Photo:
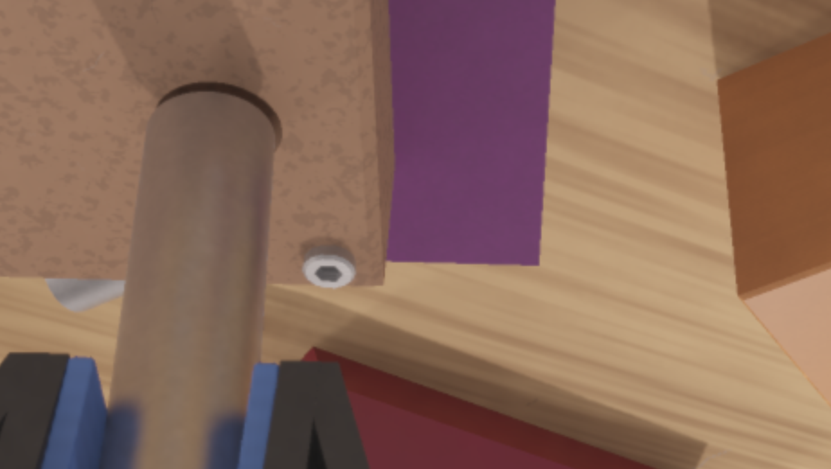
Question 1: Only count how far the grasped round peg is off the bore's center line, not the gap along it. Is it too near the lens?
Yes
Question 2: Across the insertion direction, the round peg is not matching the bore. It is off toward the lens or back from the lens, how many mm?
Toward the lens, 3.1 mm.
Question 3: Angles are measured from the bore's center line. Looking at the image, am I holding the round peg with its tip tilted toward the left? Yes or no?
Yes
